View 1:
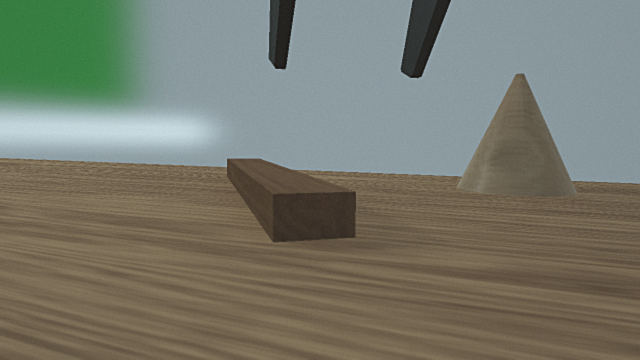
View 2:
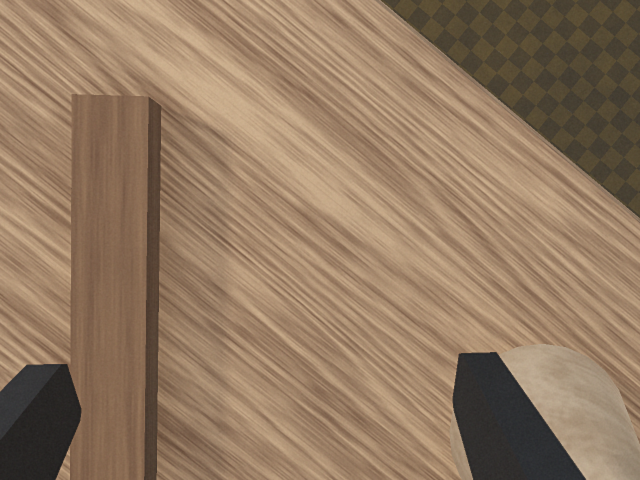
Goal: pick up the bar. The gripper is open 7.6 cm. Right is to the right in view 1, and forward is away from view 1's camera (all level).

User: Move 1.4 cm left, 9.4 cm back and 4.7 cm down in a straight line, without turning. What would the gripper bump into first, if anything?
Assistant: Nothing
